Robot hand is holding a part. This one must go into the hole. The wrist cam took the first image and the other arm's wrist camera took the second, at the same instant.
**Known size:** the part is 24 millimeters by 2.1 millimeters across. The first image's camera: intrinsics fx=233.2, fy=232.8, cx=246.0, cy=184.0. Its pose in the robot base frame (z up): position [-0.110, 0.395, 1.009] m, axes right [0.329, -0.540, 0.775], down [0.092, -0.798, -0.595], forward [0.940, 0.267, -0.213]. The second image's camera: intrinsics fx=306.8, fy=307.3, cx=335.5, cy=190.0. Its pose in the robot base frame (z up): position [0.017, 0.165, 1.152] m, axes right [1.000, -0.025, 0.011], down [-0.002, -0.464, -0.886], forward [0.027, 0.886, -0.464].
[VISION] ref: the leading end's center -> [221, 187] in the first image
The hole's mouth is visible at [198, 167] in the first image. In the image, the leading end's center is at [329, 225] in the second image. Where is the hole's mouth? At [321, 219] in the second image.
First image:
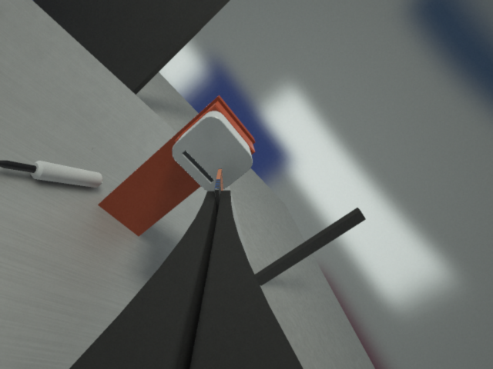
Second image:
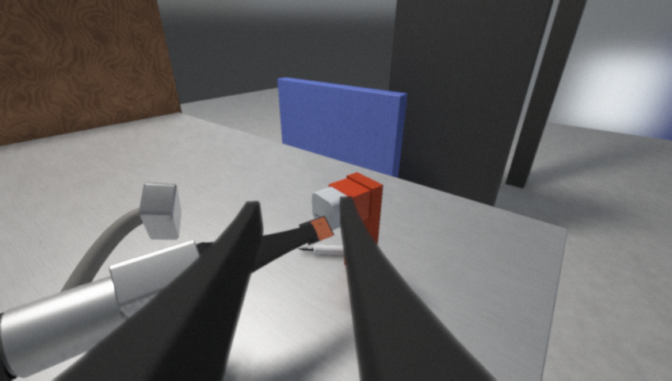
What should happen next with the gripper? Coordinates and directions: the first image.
Swing the part's rear end 2 deg to the far side, pivoting on its leading end. Twist it 37 deg counterclockwise, as seen from its rear end. Shift the part 0.016 m left and 0.009 m to the near side. Then slide it straight in.
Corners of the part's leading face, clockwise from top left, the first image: [218, 168], [221, 168], [224, 204], [221, 204]
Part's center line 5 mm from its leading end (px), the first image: [221, 190]
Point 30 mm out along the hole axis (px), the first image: [190, 188]
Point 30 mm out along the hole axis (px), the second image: [298, 228]
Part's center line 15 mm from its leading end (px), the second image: [317, 229]
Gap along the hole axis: 0.003 m
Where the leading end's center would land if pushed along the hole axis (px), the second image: [331, 224]
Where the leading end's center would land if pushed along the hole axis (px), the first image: [221, 185]
